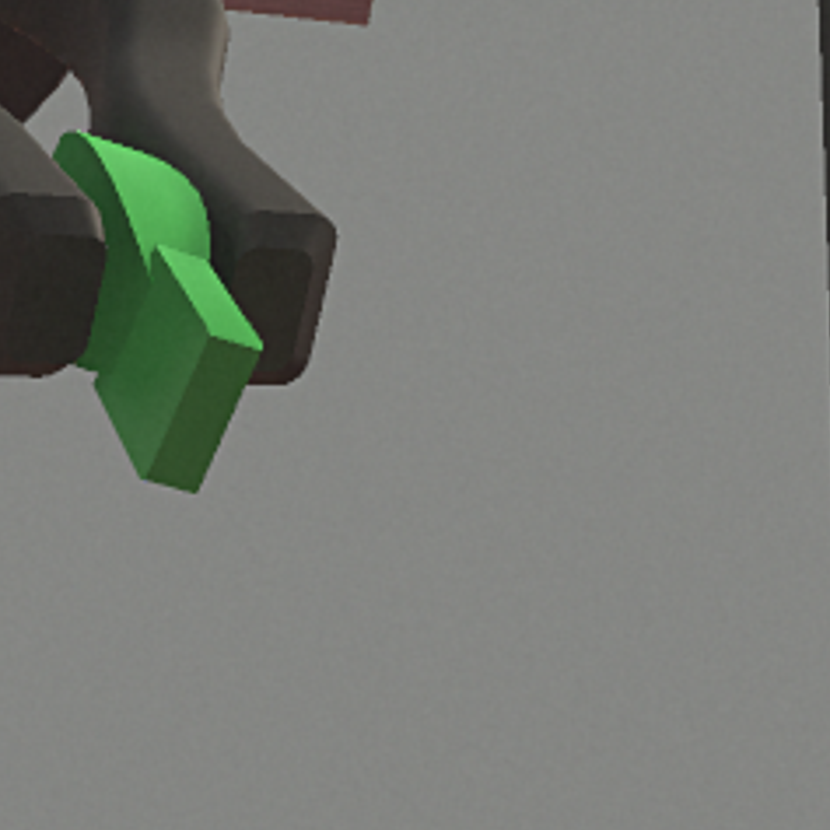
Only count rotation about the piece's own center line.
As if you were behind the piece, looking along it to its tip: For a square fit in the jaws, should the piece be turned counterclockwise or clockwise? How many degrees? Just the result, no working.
Clockwise, 11°
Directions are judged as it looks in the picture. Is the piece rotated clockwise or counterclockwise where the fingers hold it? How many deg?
Clockwise, 11°
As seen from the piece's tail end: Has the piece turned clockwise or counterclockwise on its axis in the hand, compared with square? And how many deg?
Counterclockwise, 11°
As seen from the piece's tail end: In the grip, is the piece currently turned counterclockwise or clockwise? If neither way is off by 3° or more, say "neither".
Counterclockwise
